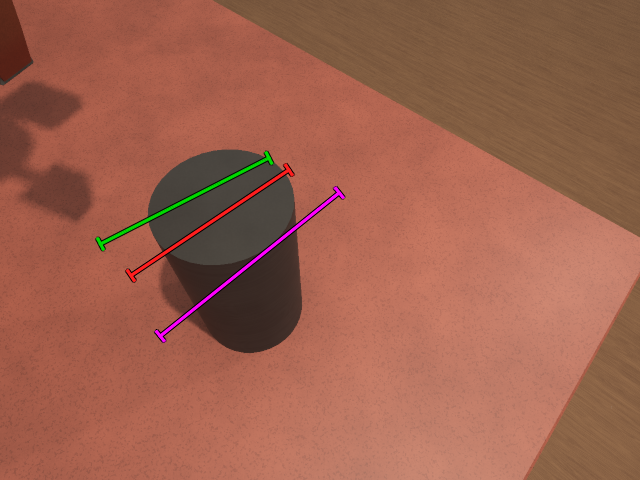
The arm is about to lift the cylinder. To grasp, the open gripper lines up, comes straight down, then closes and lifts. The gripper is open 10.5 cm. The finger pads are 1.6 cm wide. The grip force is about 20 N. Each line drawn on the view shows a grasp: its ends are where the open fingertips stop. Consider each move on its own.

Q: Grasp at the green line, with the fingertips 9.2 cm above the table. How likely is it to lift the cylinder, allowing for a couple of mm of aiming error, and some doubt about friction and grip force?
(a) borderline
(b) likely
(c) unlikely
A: c

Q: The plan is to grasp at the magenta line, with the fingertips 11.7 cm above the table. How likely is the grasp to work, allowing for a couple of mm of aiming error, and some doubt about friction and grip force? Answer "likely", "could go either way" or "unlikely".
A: unlikely
